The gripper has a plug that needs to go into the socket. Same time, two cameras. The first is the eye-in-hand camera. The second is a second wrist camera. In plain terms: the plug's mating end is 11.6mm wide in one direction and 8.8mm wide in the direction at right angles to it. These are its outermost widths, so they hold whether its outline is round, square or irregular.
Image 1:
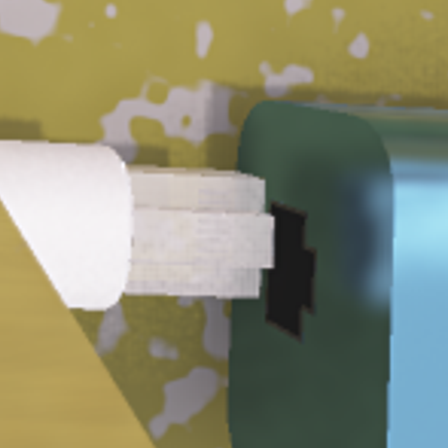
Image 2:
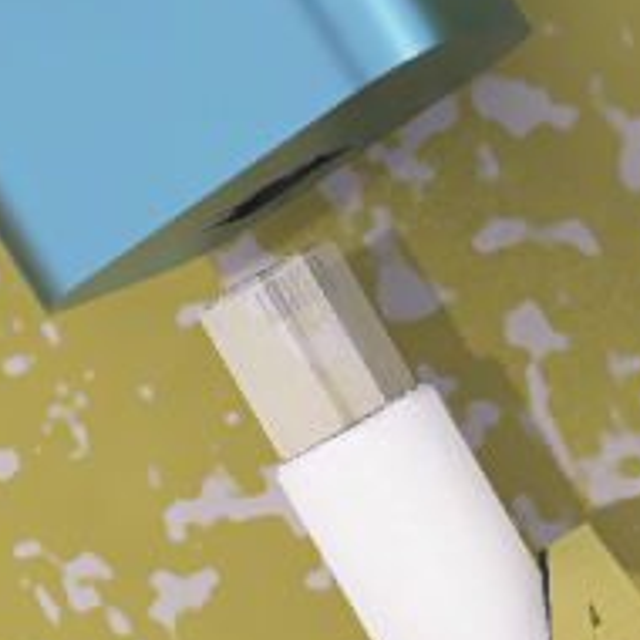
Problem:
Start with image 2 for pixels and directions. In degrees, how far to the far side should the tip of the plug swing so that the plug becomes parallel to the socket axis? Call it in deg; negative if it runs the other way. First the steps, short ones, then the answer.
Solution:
Tip at (264, 275)
30 mm back along its center line: (437, 573)
If it were straight, that would be at (444, 567)
The difference has a component of 1.6 px to the near side
At about 2.22 px/mm, that's 1.6 / 2.22 = 0.7 mm
Its back end leans asin(0.7 / 30) = 1° that way, so its tip points to the far side
Answer: -1

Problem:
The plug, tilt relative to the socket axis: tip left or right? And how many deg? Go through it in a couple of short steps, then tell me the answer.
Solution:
Tip at (264, 275)
30 mm back along its center line: (437, 573)
If it were straight, that would be at (444, 567)
The difference has a component of 8.9 px left
At about 11.5 px/mm, that's 8.9 / 11.5 = 0.8 mm
Its back end leans asin(0.8 / 30) = 2° that way, so its tip points right
Answer: 2° right
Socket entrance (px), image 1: (285, 268)
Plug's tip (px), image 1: (248, 232)
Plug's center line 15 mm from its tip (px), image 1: (108, 226)
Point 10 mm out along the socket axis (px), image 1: (195, 265)
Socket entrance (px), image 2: (281, 187)
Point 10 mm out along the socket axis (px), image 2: (341, 284)
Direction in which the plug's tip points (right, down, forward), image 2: [-0.50, -0.87, -0.03]
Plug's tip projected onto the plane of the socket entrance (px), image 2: (228, 216)
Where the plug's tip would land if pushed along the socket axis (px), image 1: (302, 234)

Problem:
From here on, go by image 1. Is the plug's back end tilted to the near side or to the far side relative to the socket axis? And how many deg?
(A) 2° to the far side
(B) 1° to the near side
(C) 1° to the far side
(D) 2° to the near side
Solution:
D

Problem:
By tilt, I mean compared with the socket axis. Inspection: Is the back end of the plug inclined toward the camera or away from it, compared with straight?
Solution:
The back end is inclined 2° toward the camera.
